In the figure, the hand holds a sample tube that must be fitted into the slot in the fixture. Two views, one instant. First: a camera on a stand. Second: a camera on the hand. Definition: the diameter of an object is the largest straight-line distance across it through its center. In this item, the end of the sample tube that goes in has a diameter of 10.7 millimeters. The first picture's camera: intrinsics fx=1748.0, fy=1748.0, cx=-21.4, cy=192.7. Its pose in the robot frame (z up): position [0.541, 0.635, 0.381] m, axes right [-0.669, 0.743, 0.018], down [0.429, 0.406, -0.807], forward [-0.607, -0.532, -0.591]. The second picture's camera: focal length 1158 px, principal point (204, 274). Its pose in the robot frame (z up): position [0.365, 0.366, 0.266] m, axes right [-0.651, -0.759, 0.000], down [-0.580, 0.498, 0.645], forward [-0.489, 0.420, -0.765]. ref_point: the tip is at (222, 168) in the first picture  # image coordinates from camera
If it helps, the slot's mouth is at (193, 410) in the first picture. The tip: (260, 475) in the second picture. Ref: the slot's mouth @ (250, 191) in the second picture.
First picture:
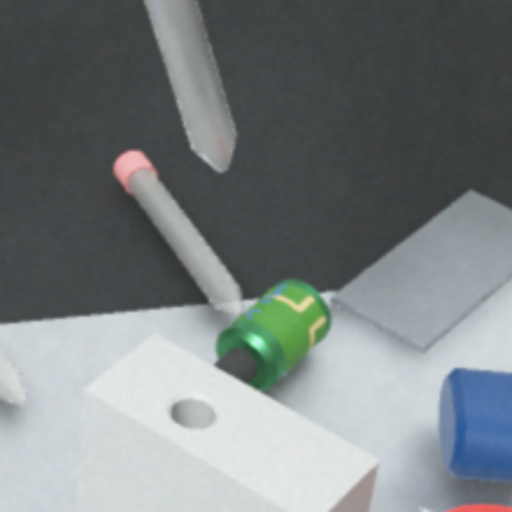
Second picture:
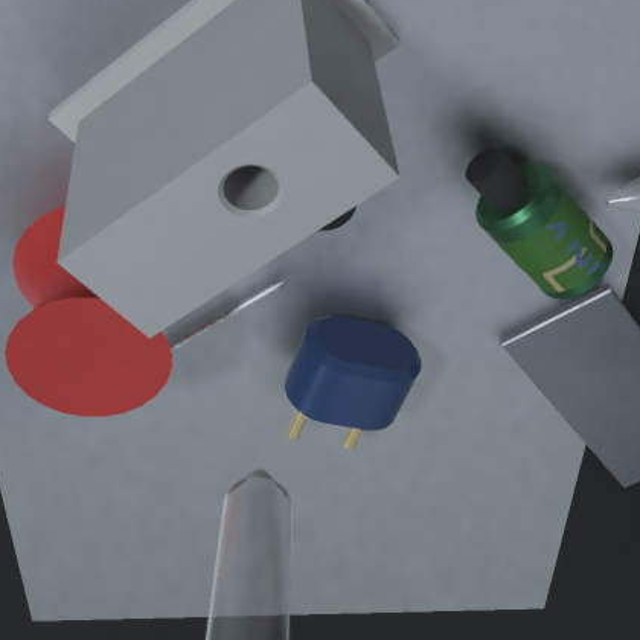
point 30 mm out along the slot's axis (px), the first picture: (204, 324)
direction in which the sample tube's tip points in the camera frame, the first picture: [0.31, 0.69, 0.66]
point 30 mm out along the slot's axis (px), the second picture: (255, 281)
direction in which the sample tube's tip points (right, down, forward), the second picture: [0.09, -0.35, 0.93]
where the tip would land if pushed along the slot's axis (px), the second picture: (246, 189)
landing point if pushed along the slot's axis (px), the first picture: (192, 413)
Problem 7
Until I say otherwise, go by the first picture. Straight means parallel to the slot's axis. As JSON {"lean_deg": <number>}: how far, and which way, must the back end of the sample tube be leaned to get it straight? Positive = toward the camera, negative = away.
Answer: {"lean_deg": -11.1}
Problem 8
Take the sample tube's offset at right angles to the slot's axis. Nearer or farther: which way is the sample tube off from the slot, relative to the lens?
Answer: Nearer
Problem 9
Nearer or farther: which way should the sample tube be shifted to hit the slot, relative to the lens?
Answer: Farther
